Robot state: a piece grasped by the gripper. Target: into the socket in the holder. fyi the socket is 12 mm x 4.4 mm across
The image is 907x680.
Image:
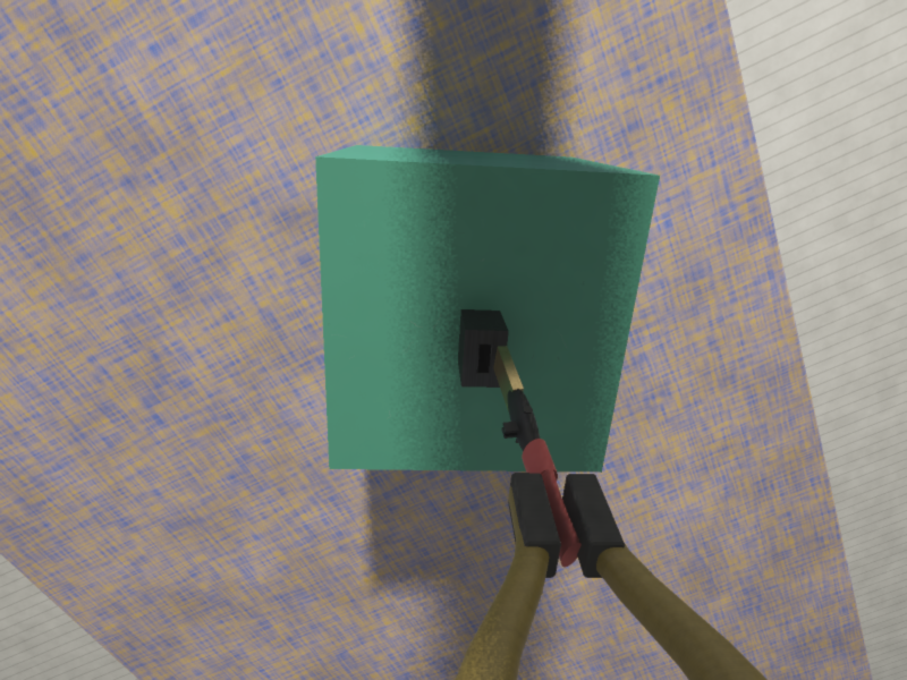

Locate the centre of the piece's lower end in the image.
(500, 356)
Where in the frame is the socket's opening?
(484, 359)
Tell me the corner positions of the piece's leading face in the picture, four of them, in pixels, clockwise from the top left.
(497, 346), (506, 345), (502, 366), (493, 367)
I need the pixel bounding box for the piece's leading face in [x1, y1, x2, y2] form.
[493, 345, 506, 367]
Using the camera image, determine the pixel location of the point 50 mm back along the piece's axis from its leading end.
(540, 470)
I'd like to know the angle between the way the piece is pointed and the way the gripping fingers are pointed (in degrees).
19°
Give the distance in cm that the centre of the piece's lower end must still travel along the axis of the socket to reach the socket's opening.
0.64 cm
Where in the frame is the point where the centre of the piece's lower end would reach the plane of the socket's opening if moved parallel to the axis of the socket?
(497, 350)
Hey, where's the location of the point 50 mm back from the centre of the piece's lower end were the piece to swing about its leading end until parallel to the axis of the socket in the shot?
(524, 429)
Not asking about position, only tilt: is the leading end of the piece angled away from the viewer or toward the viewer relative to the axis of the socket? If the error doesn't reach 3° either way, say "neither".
Toward
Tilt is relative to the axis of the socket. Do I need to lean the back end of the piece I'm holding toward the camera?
Yes.
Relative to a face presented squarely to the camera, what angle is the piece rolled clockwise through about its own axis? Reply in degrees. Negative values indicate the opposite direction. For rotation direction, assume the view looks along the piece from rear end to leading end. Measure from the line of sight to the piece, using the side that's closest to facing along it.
22
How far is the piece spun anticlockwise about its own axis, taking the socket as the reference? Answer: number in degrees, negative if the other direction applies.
1
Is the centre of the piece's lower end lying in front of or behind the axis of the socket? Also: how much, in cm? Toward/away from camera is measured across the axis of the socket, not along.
In front, 0.23 cm
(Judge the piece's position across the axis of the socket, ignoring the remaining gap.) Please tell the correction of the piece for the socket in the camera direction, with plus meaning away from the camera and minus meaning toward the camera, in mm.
+2.3 mm
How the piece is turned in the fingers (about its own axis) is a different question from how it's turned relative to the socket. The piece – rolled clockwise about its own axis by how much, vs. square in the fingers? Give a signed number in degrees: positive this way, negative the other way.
1
